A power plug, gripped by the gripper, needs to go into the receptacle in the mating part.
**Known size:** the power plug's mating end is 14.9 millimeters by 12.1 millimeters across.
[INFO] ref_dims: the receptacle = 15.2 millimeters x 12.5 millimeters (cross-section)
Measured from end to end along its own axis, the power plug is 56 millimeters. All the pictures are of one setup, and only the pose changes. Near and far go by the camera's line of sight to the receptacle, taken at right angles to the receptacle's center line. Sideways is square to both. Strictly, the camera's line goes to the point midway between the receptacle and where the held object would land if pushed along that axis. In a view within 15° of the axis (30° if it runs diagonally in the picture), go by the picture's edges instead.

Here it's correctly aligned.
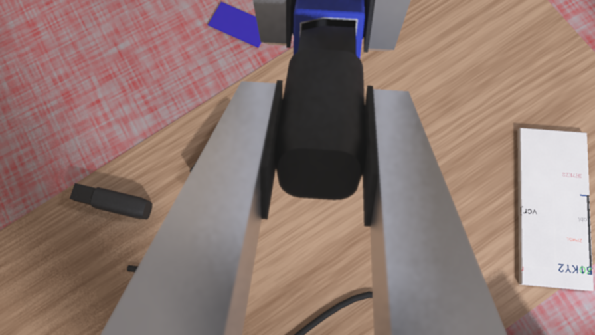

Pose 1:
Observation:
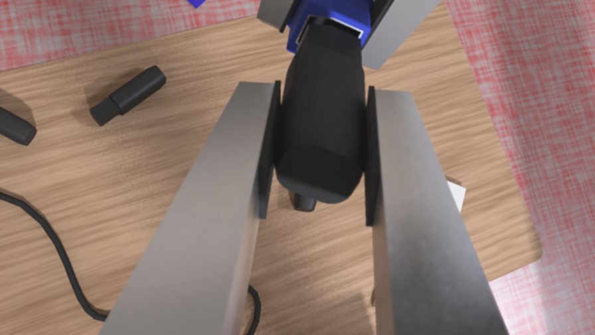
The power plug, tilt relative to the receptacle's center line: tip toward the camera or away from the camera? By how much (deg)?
0 degrees
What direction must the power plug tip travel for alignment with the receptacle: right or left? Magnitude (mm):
0.0 mm
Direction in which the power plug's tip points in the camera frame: [0.07, -0.62, 0.78]

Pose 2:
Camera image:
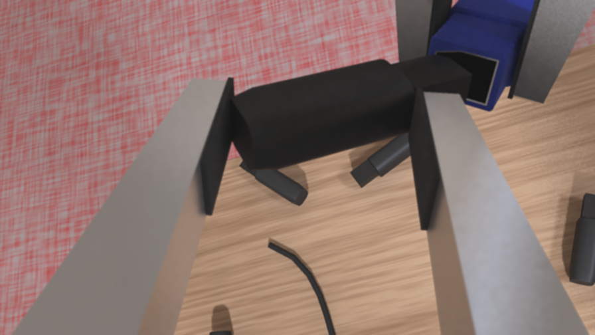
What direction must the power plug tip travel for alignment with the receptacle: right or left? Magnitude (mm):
1.6 mm right
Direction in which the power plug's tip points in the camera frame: [0.91, -0.25, 0.34]

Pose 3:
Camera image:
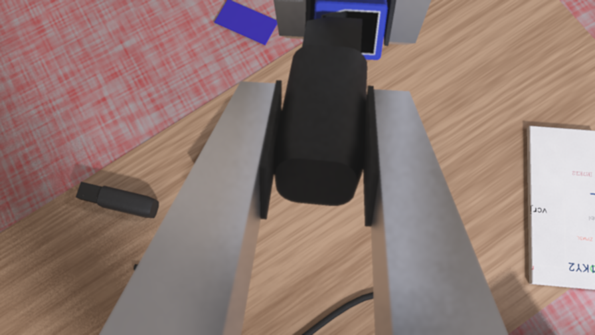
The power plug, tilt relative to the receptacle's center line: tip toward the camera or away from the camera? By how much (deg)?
5 degrees toward
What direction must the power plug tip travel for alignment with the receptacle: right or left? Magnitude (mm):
4.3 mm right
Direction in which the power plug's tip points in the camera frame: [0.11, -0.69, 0.71]

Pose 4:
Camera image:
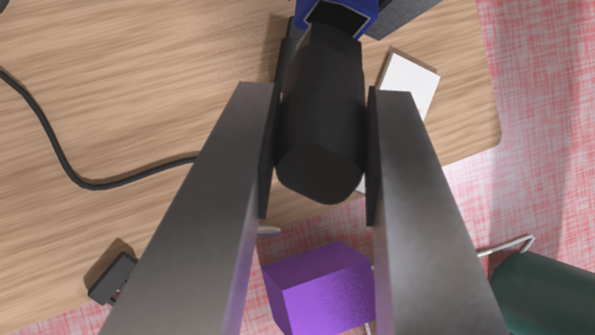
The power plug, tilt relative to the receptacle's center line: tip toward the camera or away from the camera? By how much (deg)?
17 degrees away
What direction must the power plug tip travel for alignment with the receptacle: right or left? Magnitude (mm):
1.7 mm right
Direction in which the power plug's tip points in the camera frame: [0.07, -0.62, 0.78]

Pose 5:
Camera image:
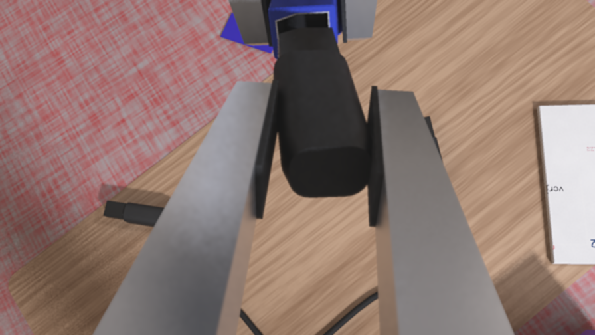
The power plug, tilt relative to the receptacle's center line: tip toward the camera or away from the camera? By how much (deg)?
2 degrees away
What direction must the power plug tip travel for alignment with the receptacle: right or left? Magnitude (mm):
0.8 mm left
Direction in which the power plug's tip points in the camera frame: [-0.08, -0.61, 0.79]

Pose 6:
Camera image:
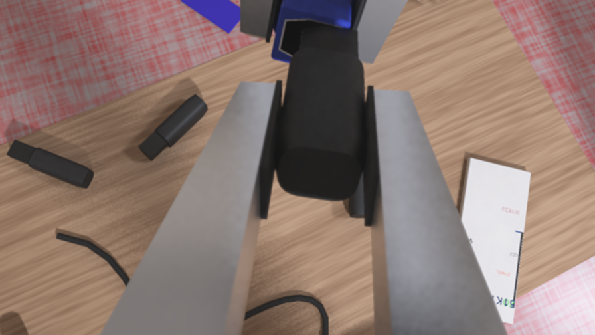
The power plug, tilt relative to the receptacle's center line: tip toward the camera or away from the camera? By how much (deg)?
0 degrees
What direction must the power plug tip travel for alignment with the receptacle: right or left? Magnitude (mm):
5.1 mm left
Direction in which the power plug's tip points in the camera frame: [0.07, -0.62, 0.78]

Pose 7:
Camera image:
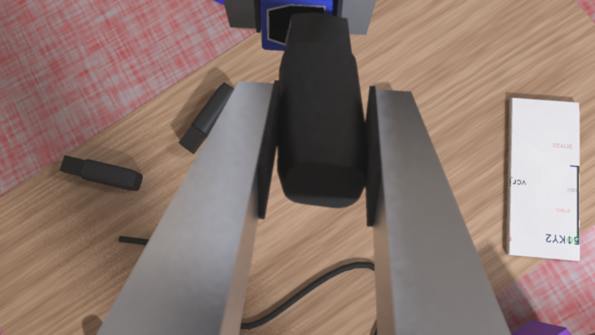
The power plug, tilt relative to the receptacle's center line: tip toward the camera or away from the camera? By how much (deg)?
3 degrees toward
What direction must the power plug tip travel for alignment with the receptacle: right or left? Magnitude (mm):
5.5 mm left
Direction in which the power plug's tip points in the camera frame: [-0.01, -0.72, 0.69]
